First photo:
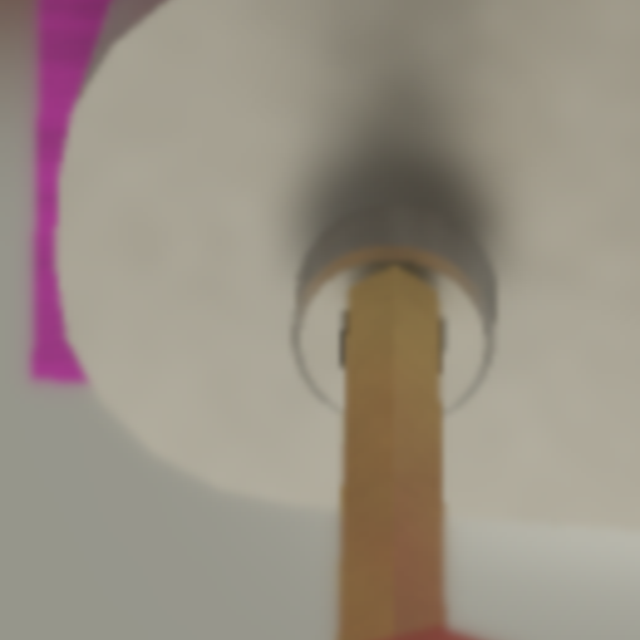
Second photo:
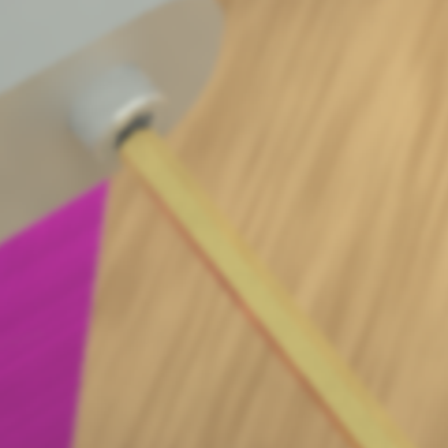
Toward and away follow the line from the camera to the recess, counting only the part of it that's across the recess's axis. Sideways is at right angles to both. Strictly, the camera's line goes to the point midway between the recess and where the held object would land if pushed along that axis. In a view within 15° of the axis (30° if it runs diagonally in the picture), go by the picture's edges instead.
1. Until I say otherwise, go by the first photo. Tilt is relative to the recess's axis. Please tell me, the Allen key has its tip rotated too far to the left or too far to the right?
Too far to the left.
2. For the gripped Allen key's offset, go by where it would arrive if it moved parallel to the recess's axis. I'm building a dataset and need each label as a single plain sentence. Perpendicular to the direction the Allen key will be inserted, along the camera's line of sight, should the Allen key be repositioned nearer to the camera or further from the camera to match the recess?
It should be repositioned further from the camera.
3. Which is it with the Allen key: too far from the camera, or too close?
Too close to the camera, 1.5 mm.
